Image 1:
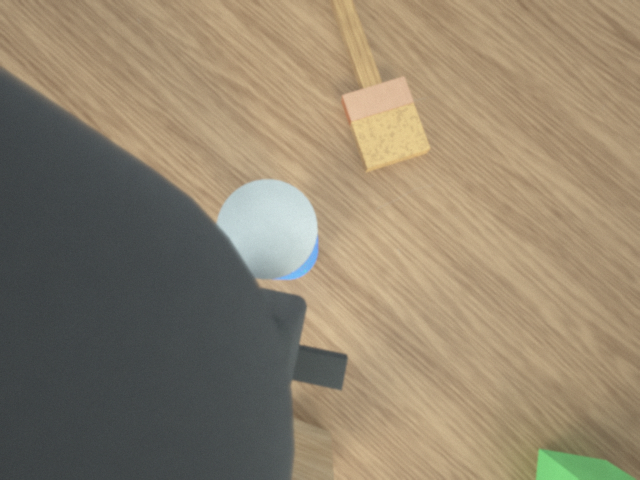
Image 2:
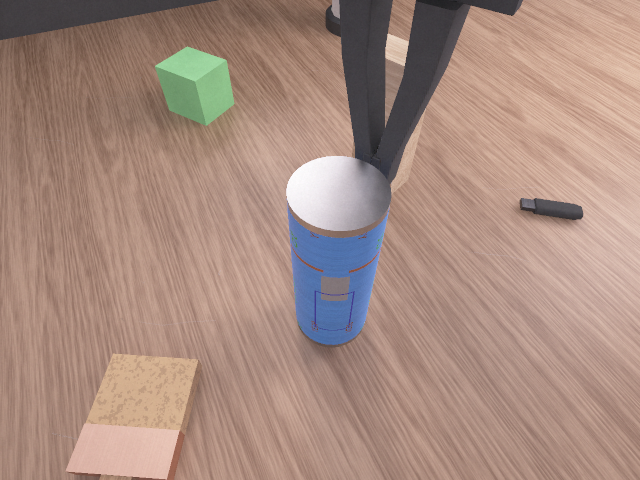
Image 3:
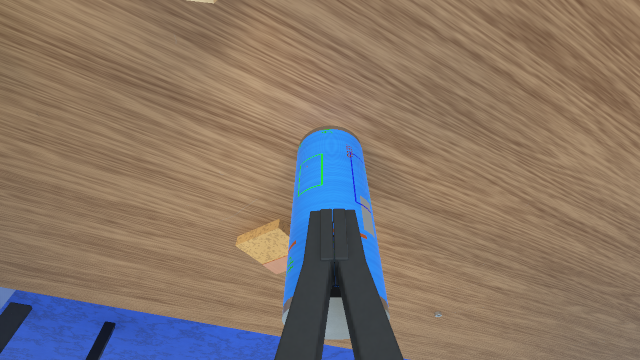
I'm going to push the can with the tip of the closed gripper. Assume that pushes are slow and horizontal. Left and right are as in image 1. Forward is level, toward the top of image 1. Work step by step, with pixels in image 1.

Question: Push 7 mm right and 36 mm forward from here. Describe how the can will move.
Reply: Center of mass: (280, 241)
Path: (256, 308) to (269, 247)
The push is 108 mm up, and the edge of the base is 26 mm past the center of mass.
Tipping takes table friction over about 0.2, and most tables have more.
Answer: It starts to tip over.
